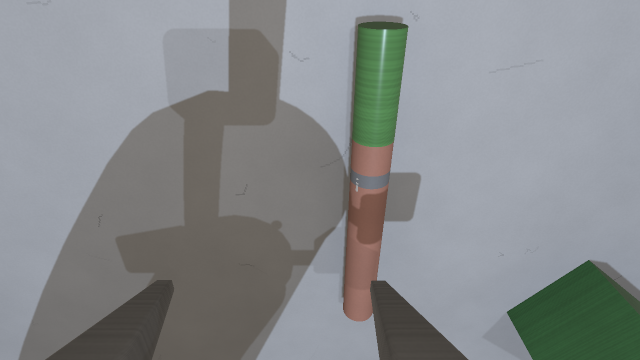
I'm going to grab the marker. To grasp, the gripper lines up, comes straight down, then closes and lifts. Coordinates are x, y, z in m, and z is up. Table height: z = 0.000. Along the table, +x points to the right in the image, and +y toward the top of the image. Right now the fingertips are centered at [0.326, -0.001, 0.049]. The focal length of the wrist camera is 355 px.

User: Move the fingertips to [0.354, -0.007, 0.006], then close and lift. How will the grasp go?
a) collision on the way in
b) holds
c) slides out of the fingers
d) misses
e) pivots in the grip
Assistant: b

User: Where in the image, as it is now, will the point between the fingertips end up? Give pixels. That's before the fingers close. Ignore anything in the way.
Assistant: [345, 217]
